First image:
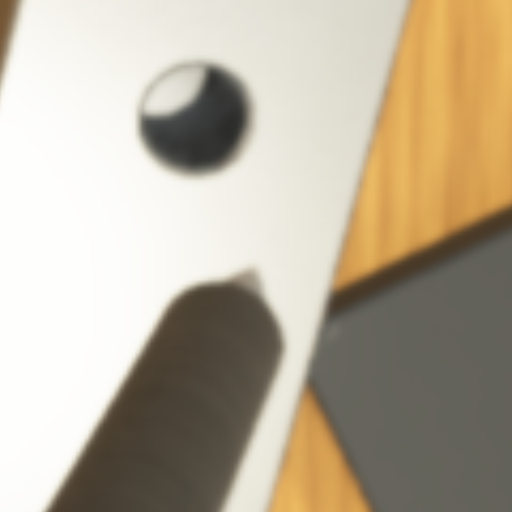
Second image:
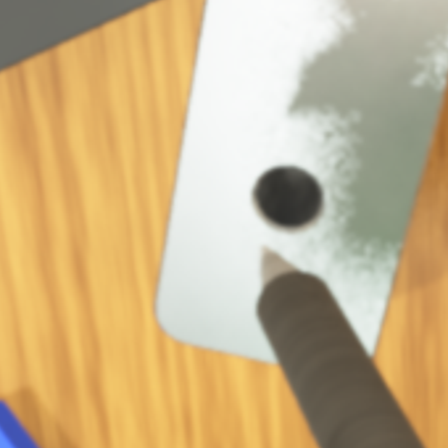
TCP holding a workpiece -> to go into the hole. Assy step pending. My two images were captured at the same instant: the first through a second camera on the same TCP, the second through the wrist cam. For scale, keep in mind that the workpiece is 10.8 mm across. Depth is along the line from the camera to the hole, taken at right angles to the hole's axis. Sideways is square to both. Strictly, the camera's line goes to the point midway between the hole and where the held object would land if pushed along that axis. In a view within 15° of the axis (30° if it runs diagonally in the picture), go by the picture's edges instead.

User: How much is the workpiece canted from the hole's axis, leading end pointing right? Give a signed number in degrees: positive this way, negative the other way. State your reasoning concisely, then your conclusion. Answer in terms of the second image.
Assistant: Leading end at (263, 247)
50 mm back along its center line: (353, 414)
If it were straight, that would be at (206, 421)
The difference has a component of 138.0 px right
At about 8.62 px/mm, that's 138.0 / 8.62 = 16.0 mm
Its back end leans asin(16.0 / 50) = 19° that way, so its leading end points left
Answer: -19
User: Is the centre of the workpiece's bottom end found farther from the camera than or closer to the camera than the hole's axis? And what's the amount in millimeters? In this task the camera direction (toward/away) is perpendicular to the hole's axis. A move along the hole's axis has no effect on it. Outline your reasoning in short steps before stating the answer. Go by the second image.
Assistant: The second image: leading end at (263, 247), hole at (288, 199)
The first image: leading end at (254, 271), hole at (196, 120)
Let g be the gap along the axis, d the offset away from the second image's camera, and s the offset to the right in the second image
s ≈ -1.4 mm
In the second image it looks 8.0 mm out along the axis: 0.39 g + 0.92 d + 0.01 s = 8.0
In the first image it looks 14.3 mm out along the axis: 0.29 g - 0.56 d - 0.78 s = 14.3
Solving: g = 34.3 mm, d = -5.8 mm
Answer: Closer, 5.8 mm
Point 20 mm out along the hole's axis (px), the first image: (231, 168)
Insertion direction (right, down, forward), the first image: [-0.04, -0.24, 0.97]
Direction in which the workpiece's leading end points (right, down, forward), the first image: [0.30, -0.23, 0.93]
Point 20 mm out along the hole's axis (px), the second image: (273, 245)
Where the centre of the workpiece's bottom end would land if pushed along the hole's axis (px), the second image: (289, 167)
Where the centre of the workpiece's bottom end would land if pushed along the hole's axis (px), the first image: (190, 173)
